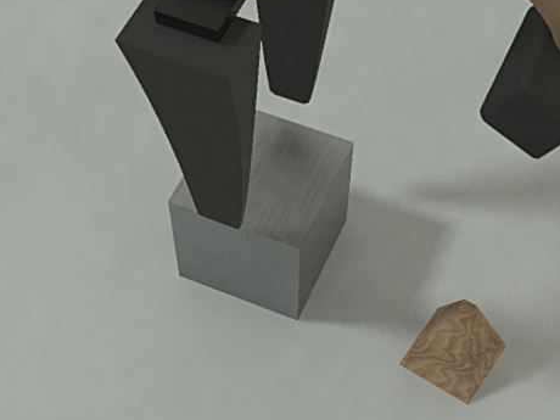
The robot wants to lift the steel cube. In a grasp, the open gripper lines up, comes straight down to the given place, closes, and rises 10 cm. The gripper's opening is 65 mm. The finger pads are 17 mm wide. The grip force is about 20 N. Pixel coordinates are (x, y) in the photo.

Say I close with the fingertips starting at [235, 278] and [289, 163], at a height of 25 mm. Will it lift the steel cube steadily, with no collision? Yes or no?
Yes
